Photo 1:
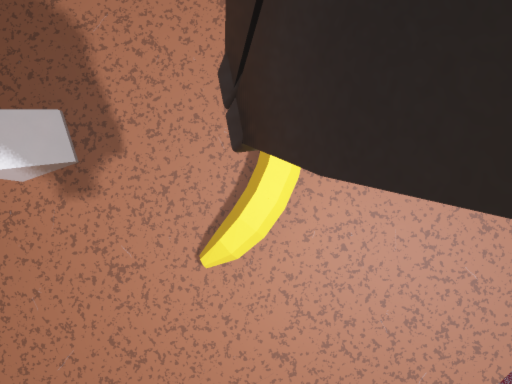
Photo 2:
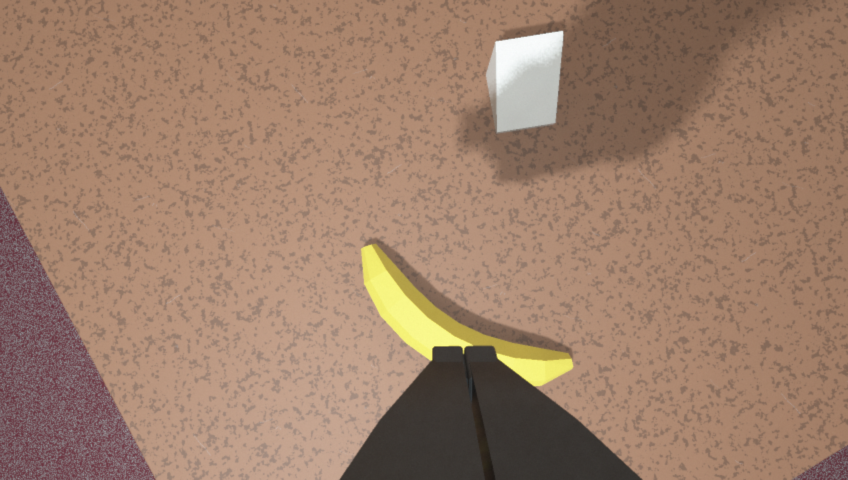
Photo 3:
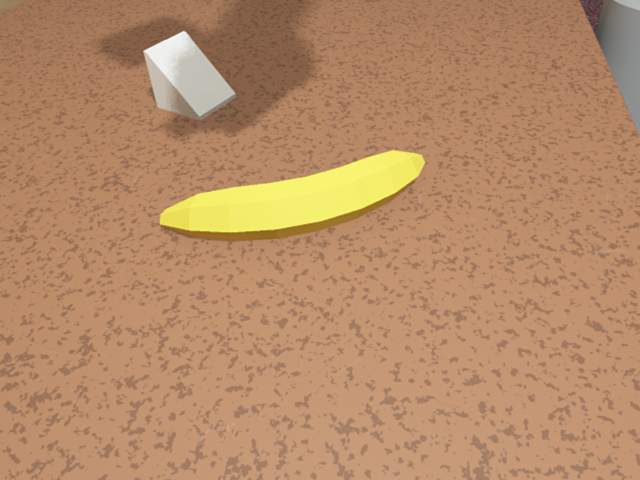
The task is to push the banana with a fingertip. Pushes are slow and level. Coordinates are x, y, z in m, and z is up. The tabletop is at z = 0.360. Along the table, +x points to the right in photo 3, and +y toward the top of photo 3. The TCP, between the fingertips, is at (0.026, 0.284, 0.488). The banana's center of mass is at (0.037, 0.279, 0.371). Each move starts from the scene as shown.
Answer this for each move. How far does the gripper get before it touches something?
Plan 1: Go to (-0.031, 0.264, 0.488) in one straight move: All the way
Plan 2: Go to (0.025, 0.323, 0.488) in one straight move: All the way
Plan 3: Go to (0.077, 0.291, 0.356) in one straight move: About 0.112 m
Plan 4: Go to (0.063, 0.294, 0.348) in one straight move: About 0.107 m
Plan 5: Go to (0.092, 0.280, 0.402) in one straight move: All the way
